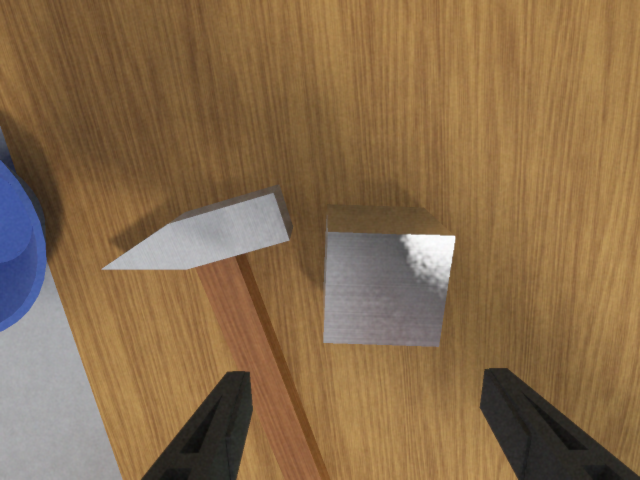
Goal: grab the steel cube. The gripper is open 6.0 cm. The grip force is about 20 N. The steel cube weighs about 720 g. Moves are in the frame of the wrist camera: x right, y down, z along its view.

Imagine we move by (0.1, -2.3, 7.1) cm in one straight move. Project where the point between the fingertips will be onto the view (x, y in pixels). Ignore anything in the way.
(348, 276)

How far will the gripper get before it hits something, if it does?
About 4.8 cm
